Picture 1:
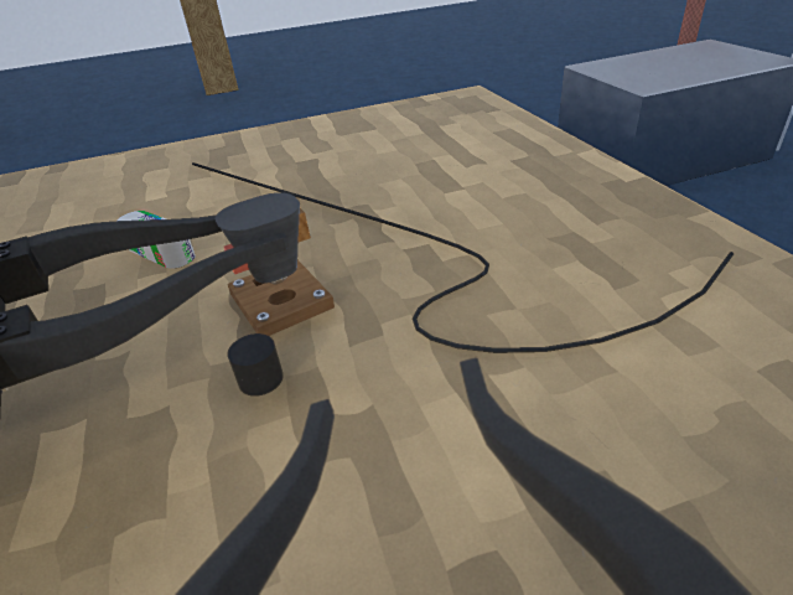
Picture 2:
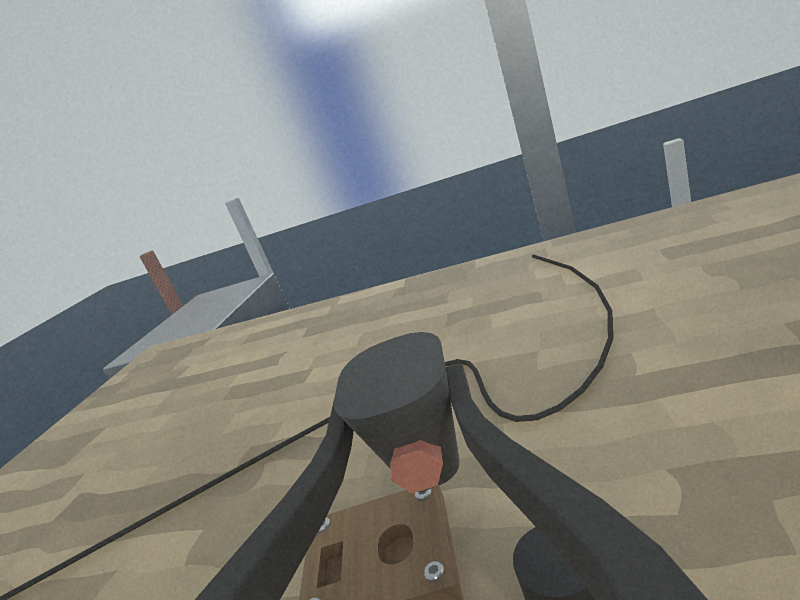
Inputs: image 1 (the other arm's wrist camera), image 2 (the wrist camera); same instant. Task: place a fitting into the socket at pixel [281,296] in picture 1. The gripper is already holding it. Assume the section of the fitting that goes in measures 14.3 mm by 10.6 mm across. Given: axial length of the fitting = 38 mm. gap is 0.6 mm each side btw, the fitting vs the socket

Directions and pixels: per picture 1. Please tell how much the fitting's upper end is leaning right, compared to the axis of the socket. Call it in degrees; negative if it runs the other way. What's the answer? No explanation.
-1

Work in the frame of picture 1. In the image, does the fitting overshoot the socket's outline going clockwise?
Yes.

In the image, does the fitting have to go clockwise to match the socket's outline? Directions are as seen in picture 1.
No.

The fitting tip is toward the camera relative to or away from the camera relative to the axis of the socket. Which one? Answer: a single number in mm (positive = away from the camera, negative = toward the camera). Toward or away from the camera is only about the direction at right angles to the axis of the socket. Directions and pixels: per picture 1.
-22

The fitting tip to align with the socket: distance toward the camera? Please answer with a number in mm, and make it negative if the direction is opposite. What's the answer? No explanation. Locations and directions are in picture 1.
-22

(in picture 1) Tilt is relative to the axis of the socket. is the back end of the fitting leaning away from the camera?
yes

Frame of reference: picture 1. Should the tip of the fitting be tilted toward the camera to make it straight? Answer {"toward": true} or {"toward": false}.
{"toward": false}

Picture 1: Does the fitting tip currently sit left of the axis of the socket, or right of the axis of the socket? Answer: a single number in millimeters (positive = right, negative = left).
0

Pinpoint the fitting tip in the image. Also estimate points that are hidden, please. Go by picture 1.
[278, 281]

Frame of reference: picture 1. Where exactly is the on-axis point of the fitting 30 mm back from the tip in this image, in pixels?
[262, 226]

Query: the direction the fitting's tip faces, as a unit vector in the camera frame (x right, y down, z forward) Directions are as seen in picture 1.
[0.11, 0.80, 0.59]

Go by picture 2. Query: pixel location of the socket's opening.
[395, 543]

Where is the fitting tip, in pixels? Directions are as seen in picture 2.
[437, 476]

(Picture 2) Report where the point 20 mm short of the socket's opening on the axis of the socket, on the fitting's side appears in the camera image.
[374, 497]

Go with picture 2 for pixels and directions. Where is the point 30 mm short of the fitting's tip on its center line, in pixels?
[400, 395]

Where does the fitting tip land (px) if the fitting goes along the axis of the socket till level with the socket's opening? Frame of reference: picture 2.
[461, 537]

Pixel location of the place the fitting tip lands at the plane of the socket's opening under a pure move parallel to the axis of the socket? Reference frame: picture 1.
[288, 320]

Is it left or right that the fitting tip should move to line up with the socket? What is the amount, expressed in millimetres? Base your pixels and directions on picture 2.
left, 20 mm

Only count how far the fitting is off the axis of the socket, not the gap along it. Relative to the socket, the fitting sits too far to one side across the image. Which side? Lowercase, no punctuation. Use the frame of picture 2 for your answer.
right
